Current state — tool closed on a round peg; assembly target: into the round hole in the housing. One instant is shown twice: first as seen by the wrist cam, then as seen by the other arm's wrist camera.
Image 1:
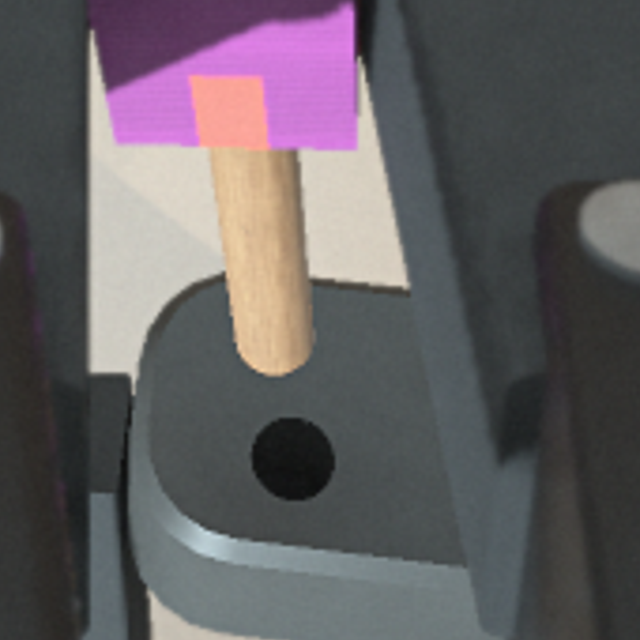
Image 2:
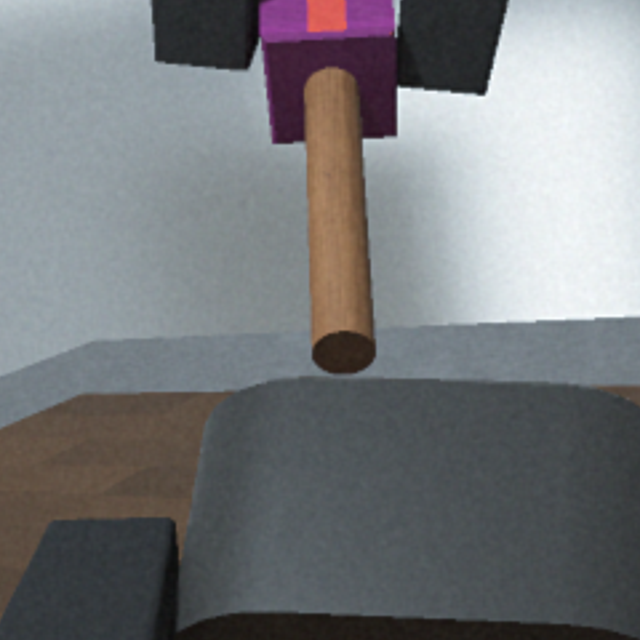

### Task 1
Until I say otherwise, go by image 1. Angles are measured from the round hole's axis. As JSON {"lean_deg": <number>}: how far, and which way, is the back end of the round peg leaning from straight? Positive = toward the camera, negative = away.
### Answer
{"lean_deg": -3}

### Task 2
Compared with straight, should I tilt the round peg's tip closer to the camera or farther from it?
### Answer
Farther from the camera.

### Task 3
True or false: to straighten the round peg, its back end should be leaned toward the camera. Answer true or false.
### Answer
true

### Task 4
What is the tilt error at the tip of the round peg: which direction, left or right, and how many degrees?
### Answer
Right, 7°

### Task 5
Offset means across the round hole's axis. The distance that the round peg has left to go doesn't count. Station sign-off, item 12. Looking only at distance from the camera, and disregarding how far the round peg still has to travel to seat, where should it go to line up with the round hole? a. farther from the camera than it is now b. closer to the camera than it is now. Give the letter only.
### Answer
b

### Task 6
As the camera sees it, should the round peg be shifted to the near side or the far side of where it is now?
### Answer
the near side

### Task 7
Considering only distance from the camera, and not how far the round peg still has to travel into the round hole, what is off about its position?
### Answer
It is too far from the camera

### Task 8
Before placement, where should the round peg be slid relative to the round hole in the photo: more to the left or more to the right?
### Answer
It should be slid more to the right.
